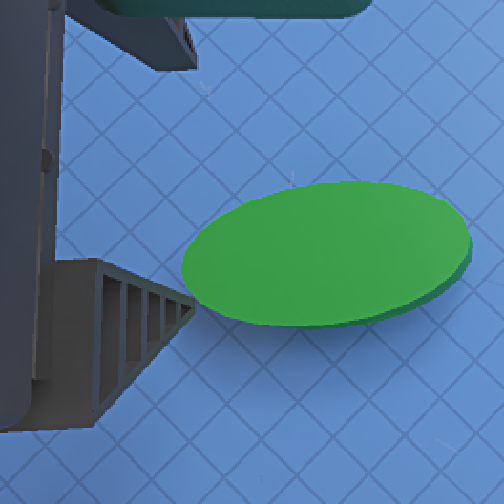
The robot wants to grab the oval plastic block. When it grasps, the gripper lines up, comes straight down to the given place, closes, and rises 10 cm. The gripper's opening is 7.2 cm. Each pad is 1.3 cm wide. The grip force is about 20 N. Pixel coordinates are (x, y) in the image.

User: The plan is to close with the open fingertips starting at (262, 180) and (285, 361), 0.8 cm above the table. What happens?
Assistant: It's held firmly, and lifts cleanly.
